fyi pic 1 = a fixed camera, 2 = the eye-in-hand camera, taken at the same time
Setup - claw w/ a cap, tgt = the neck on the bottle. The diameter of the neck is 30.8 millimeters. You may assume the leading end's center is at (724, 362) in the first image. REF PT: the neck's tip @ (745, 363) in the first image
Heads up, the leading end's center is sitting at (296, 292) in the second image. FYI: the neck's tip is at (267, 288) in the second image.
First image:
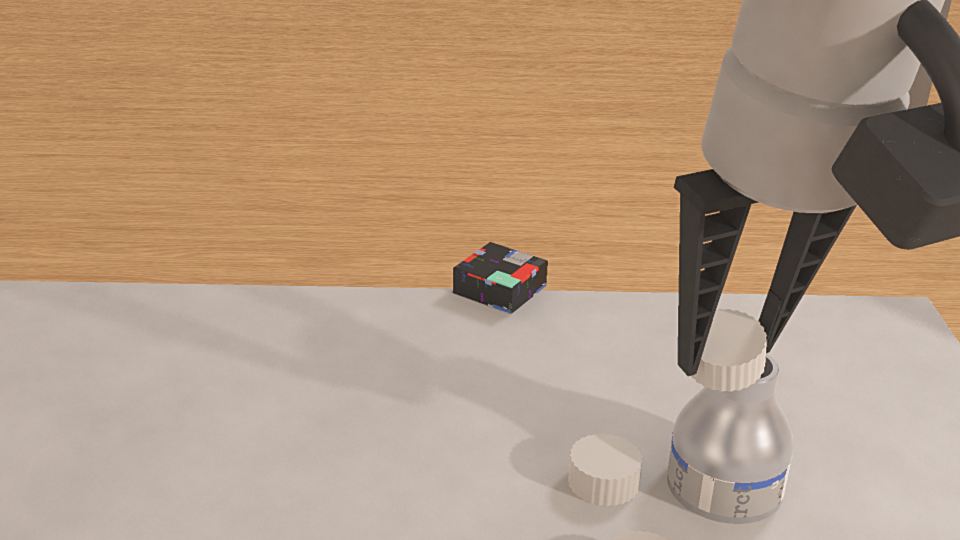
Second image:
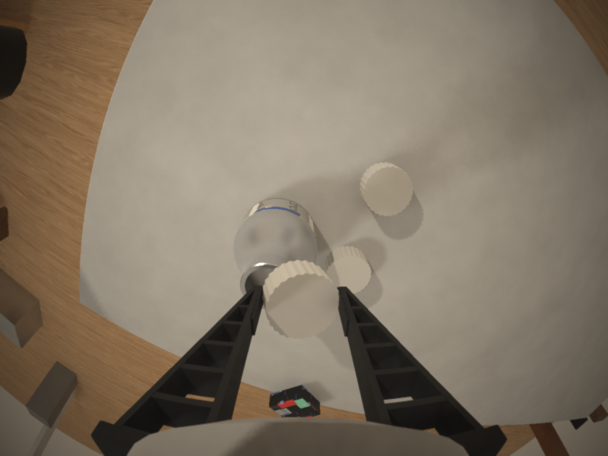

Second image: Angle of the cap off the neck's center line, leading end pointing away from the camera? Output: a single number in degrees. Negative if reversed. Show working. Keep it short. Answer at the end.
Leading end at (296, 292)
10 mm back along its center line: (301, 301)
If it were straight, that would be at (296, 304)
The difference has a component of 2.6 px closer to the camera
At about 1.64 px/mm, that's 2.6 / 1.64 = 1.6 mm
Its rear end leans asin(1.6 / 10) = 9° that way, so its leading end points farther from the camera
Answer: 9
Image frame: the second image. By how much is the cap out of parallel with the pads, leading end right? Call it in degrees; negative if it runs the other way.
-14
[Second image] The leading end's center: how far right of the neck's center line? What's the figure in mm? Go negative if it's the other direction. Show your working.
Leading end at (296, 292), neck at (267, 288)
Gap along the axis ≈ 7.3 mm
Pushed straight on, it lands at (296, 284)
Its miss has a component of 28.1 px right
Scale that way ≈ 1.88 px/mm
Offset = 28.1 / 1.88 = 14.9 mm
Answer: 14.9
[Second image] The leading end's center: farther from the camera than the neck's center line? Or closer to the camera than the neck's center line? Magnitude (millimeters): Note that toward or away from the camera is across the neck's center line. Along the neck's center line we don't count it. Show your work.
The second image: leading end at (296, 292), neck at (267, 288)
The first image: leading end at (724, 362), neck at (745, 363)
Let g be the gap along the axis, d the offset away from the second image's camera, and s the offset to the right in the second image
s ≈ 15.0 mm
In the second image it looks -0.6 mm out along the axis: 0.58 g + 0.81 d - 0.07 s = -0.6
In the first image it looks -0.8 mm out along the axis: 0.84 g + 0.43 d - 0.33 s = -0.8
Solving: g = 7.4 mm, d = -4.7 mm
Answer: 4.7 mm closer
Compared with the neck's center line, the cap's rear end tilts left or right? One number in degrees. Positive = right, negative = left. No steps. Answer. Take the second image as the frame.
13
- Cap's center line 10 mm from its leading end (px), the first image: (725, 346)
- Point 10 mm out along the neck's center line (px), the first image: (748, 345)
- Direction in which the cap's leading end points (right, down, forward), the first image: [0.13, 0.73, 0.67]
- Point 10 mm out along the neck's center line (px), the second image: (265, 299)
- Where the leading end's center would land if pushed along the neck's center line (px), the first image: (722, 375)
